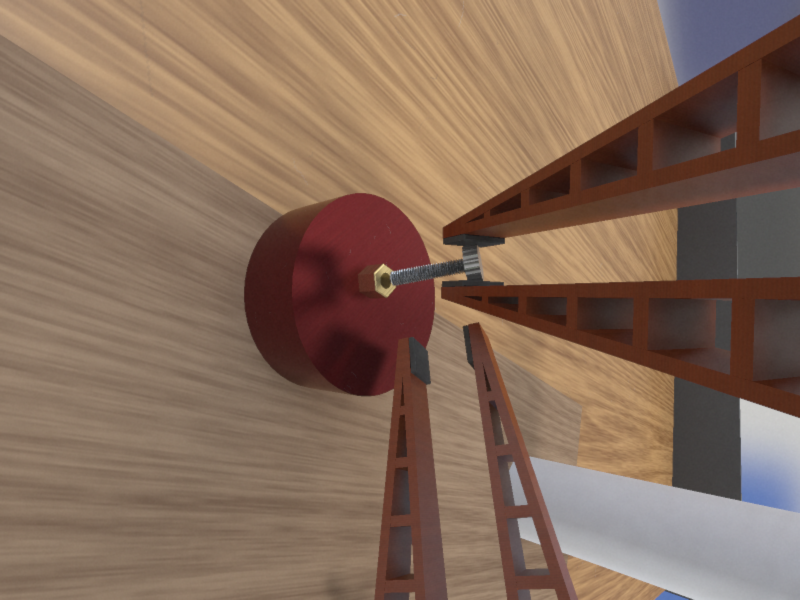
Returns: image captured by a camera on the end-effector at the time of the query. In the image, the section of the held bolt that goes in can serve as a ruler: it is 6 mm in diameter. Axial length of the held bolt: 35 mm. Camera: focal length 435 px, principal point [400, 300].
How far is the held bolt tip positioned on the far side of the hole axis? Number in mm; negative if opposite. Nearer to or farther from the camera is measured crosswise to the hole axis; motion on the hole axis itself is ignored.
0.1
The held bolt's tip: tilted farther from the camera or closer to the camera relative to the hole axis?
Closer
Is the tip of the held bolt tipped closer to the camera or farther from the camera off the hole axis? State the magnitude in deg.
25° closer
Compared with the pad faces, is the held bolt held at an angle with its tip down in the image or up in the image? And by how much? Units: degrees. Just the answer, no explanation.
11° down
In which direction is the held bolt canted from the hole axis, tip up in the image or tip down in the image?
Down
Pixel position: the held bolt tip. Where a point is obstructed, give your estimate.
[392, 278]
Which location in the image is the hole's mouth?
[385, 280]
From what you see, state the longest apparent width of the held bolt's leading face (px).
15
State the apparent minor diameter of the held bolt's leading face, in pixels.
4
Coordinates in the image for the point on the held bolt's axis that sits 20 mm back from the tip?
[441, 269]
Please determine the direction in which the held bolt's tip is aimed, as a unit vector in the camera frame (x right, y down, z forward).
[-0.95, 0.16, 0.26]
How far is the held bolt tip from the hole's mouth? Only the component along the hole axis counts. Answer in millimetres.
3.5 mm
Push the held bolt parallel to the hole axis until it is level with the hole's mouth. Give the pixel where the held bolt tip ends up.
[385, 279]
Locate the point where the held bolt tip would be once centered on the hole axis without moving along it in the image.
[392, 280]
